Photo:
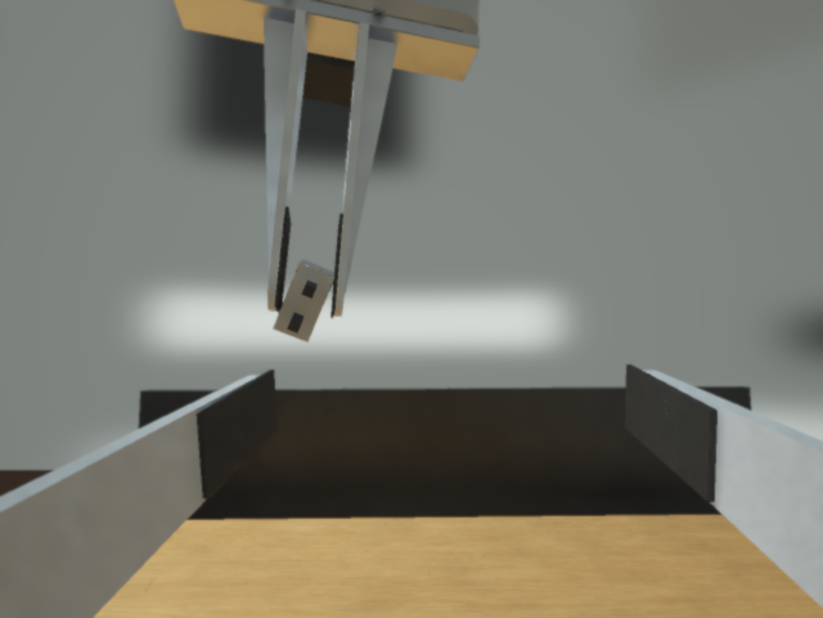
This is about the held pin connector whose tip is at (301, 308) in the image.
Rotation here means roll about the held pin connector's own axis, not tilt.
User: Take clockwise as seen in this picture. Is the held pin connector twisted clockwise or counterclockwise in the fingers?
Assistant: Clockwise
